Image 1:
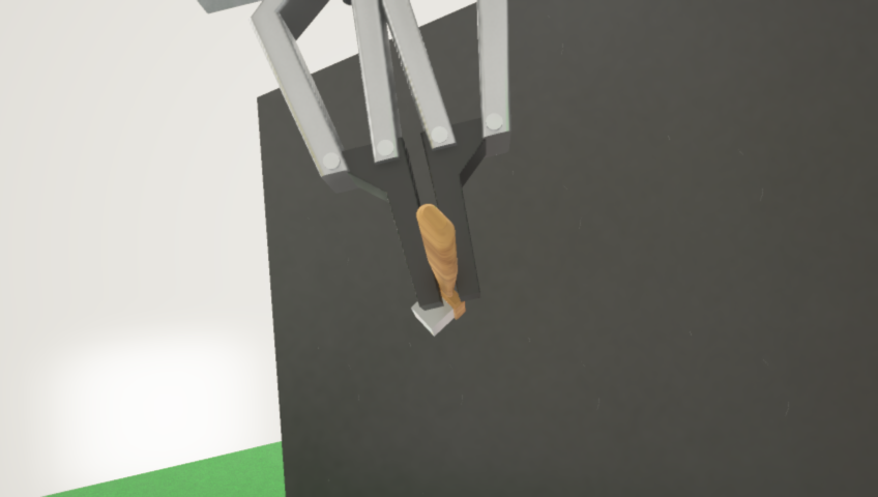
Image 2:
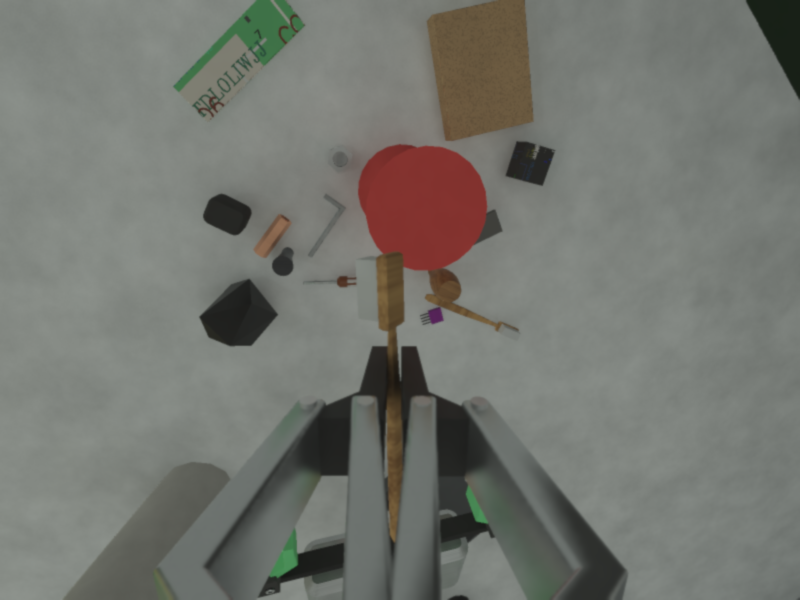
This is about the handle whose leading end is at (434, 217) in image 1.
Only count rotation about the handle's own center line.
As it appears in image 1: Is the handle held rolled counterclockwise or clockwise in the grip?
Counterclockwise

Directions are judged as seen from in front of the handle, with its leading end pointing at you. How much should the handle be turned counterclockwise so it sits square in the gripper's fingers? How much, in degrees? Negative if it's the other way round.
-30
